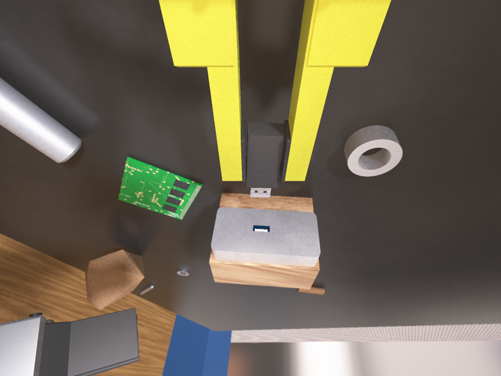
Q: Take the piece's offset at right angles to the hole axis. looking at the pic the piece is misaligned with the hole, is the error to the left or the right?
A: to the left
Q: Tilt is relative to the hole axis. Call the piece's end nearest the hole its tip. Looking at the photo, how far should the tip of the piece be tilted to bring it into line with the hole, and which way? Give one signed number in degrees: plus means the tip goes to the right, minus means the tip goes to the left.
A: 2°
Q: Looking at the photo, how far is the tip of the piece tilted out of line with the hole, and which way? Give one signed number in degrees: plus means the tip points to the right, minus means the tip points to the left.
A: -2°
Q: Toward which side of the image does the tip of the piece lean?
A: Left
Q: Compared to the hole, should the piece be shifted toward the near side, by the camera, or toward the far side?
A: Toward the far side, 2.0 mm.
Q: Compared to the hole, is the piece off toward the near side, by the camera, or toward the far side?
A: Toward the near side, 2.0 mm.
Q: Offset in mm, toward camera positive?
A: 2.0 mm
